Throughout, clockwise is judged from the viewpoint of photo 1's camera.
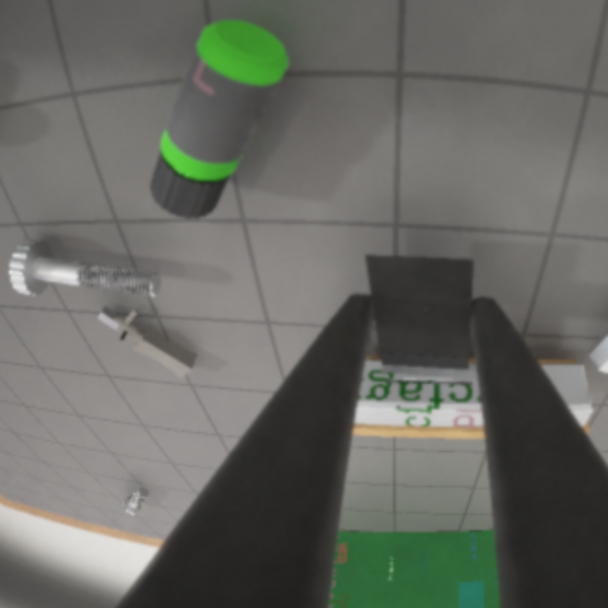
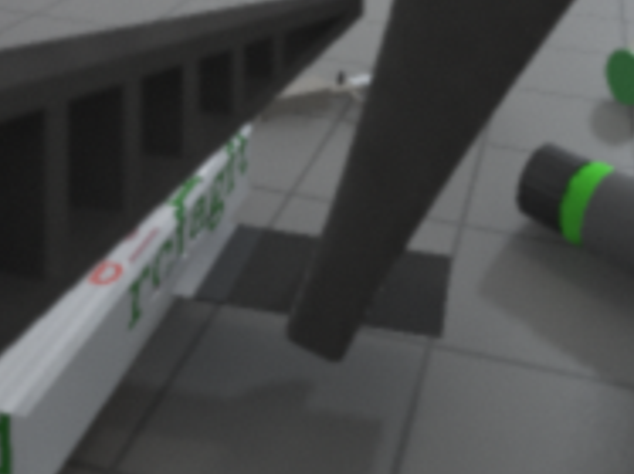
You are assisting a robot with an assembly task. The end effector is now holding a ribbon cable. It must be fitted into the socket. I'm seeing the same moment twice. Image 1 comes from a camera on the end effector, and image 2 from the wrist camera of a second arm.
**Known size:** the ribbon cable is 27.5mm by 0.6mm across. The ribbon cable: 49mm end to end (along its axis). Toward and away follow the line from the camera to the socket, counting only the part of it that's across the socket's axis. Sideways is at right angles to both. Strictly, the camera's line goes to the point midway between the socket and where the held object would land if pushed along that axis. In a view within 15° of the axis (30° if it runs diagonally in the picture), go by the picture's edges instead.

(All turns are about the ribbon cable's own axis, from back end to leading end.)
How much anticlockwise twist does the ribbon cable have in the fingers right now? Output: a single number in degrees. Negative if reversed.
-5
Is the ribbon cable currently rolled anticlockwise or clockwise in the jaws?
clockwise
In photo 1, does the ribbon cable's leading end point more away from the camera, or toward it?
away
